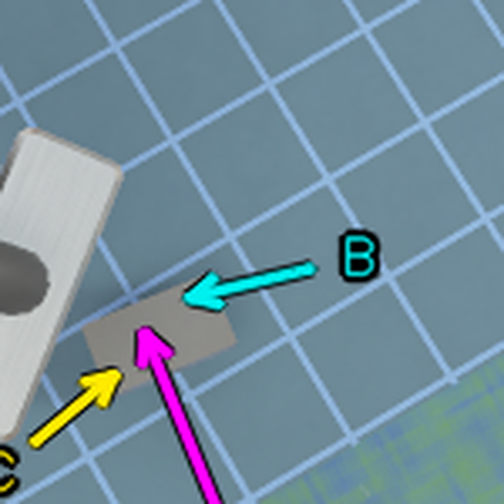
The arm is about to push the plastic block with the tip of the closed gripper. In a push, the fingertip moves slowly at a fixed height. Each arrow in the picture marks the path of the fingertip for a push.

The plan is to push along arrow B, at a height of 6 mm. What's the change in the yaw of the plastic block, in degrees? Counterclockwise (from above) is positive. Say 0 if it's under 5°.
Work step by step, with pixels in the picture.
The push goes from [310, 268] to [190, 297].
In the picture, it goes mostly left.
The center of mass is at [160, 337].
The push's line passes above the center of mass.
Pushing left, above the center of mass, turns it counterclockwise.
Answer: 15
